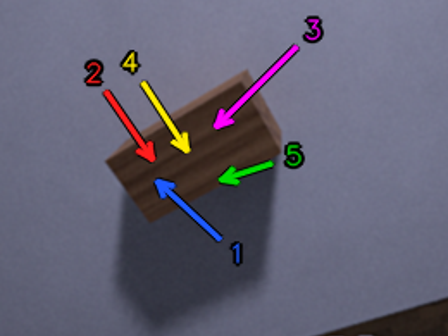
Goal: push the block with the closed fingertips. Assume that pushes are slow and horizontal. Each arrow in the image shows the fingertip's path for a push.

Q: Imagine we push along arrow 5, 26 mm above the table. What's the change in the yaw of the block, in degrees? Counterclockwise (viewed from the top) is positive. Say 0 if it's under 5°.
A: 0
